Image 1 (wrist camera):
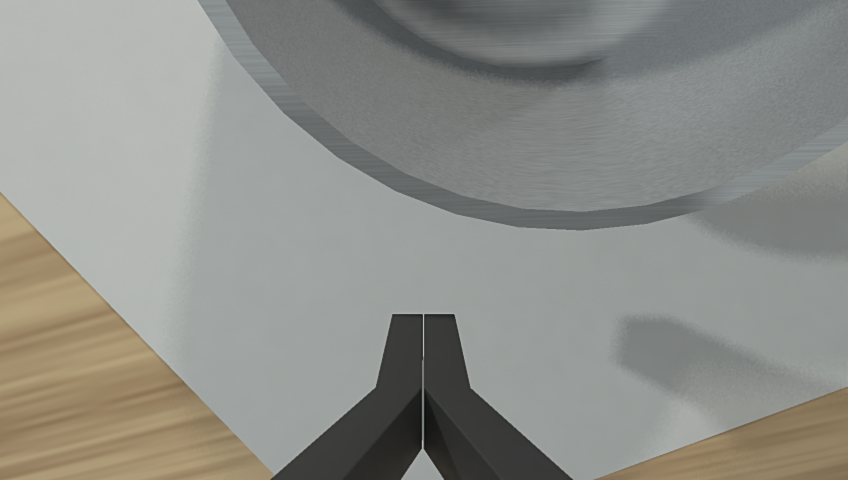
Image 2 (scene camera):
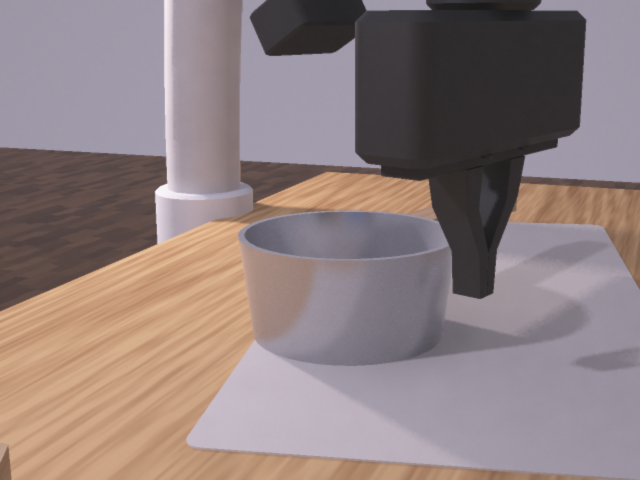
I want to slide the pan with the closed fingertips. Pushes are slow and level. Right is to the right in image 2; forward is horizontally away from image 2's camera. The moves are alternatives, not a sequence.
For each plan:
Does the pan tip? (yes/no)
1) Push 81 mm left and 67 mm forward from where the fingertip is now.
no
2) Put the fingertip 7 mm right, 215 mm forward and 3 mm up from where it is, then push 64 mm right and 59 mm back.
no
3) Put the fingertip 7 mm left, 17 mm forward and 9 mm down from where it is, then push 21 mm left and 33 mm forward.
no
